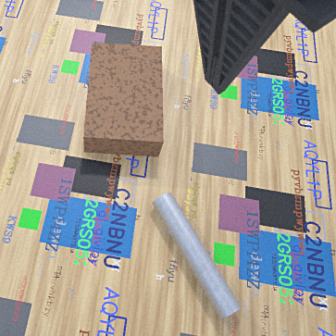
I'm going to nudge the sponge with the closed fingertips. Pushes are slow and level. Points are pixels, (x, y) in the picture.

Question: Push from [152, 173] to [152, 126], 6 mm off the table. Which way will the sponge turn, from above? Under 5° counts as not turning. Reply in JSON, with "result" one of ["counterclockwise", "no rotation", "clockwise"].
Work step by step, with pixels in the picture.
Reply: In the picture, it goes mostly up.
The center of mass is at [124, 97]. Projected to the push's height, it's at [123, 102].
The push's line passes right of the center of mass.
Pushing up, right of the center of mass, turns it counterclockwise.
Answer: {"result": "counterclockwise"}
